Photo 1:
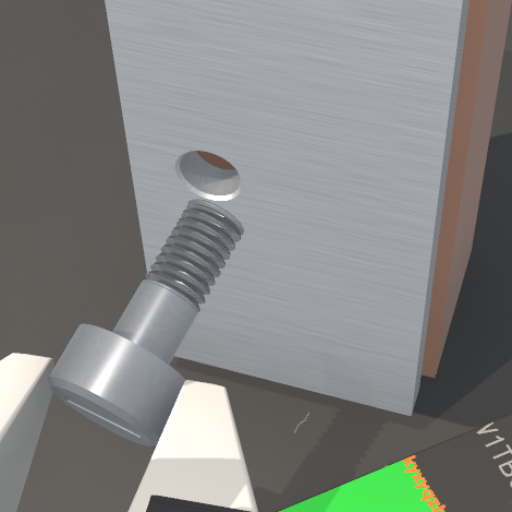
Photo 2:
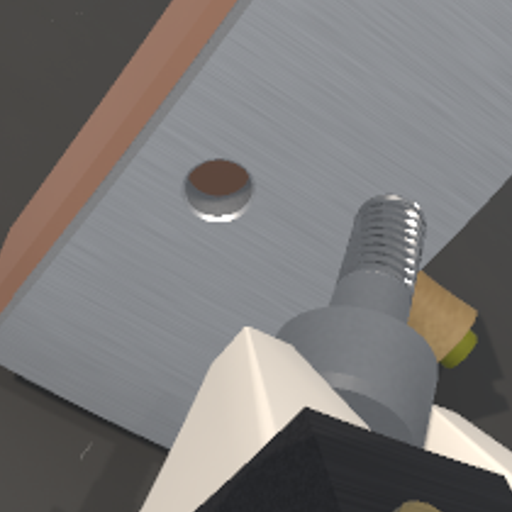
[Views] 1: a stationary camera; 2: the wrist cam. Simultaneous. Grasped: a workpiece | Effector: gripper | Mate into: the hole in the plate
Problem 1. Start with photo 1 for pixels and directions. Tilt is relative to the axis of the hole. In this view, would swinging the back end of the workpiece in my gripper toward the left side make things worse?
Yes

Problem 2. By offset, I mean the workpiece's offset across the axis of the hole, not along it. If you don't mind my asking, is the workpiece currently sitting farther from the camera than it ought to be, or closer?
closer

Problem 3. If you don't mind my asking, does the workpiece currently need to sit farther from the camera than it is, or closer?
farther

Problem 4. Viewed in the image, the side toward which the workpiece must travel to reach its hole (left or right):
Left

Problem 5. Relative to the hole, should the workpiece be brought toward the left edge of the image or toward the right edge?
It should be brought toward the left edge.

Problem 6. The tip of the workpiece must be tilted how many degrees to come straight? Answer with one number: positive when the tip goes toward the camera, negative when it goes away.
-19°

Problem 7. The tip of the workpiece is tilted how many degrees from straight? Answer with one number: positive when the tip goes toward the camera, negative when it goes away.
+19°
